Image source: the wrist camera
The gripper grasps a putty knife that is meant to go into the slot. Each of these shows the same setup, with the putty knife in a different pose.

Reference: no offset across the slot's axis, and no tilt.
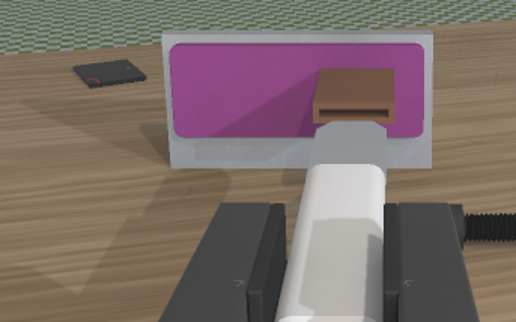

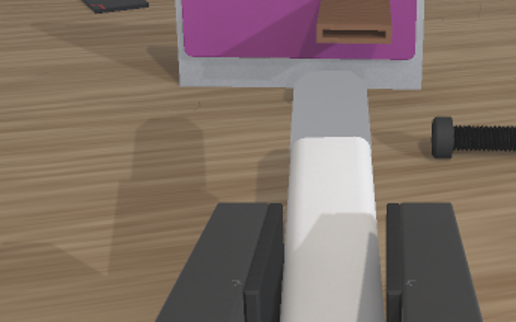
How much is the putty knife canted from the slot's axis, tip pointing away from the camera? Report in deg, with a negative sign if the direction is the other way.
-6.1
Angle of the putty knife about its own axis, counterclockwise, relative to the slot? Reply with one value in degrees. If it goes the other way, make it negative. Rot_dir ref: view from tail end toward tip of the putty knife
1.3
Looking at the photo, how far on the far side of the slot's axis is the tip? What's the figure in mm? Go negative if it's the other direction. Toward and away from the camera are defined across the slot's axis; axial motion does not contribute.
-1.0
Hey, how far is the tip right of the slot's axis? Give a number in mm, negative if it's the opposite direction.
-5.9
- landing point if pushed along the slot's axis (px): (335, 29)

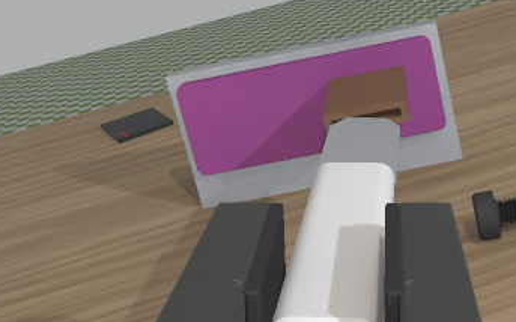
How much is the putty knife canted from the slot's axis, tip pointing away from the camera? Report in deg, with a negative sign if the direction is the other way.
-0.8
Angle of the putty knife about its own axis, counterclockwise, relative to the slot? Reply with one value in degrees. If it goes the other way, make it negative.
-11.7
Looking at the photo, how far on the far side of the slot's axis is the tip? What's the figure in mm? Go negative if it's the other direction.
0.0
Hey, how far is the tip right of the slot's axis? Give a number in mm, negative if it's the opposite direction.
0.3
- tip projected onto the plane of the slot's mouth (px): (367, 118)

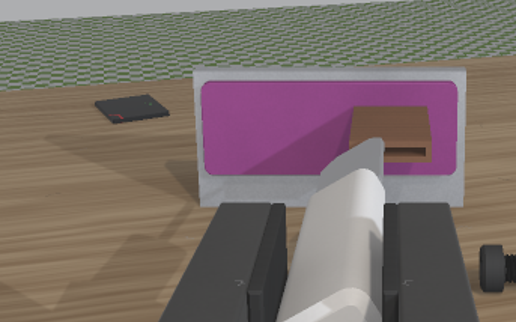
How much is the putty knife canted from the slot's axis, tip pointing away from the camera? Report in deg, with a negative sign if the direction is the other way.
3.3
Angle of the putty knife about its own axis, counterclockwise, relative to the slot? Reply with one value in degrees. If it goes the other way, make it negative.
30.6
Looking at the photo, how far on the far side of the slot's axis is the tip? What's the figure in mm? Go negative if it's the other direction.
-1.2
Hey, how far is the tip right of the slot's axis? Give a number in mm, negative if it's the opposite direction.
-10.1
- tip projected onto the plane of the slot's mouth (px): (354, 145)

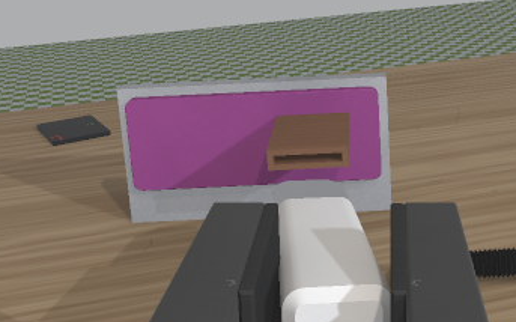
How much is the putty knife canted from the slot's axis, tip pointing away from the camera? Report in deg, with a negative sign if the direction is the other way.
9.5
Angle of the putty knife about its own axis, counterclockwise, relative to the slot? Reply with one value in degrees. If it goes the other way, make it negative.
-2.3
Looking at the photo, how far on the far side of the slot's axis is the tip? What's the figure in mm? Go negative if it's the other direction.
3.5
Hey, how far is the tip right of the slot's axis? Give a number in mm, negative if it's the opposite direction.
0.6
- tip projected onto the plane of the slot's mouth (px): (307, 170)

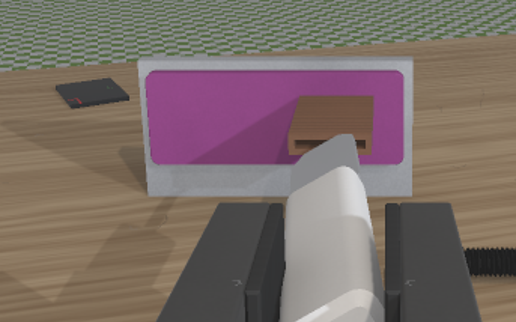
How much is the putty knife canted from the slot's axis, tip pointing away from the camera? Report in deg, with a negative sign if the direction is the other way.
5.2
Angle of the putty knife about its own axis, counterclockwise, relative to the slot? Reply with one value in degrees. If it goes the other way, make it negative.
29.3
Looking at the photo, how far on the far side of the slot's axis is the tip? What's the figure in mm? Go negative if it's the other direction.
-0.3
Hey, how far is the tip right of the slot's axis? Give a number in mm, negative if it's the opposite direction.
-1.9
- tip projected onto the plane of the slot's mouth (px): (323, 142)

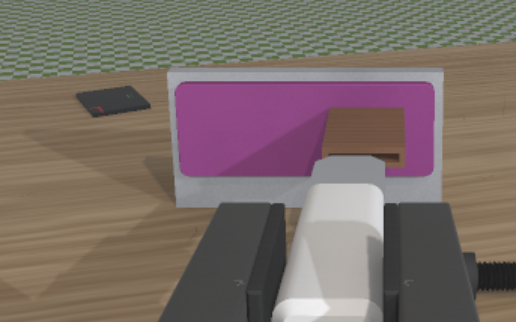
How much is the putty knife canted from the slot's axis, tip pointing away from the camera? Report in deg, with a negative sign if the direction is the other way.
6.7
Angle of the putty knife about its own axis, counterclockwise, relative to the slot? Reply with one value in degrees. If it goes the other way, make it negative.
-0.4
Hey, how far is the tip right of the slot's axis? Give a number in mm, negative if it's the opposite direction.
-3.5
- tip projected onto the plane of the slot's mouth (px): (351, 156)

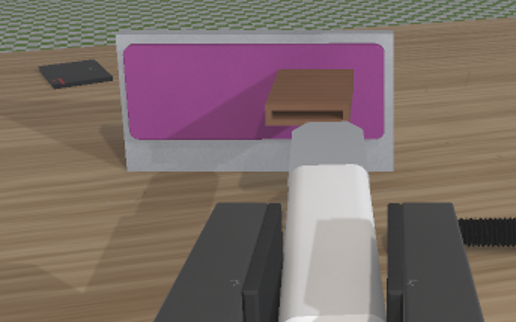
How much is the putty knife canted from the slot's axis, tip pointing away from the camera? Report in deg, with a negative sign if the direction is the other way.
1.1
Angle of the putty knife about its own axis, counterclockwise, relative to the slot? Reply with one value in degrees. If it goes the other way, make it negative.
0.0
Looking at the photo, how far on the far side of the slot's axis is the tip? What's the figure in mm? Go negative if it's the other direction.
0.4
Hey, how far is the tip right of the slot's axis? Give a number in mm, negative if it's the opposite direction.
5.8
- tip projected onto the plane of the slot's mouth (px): (327, 121)
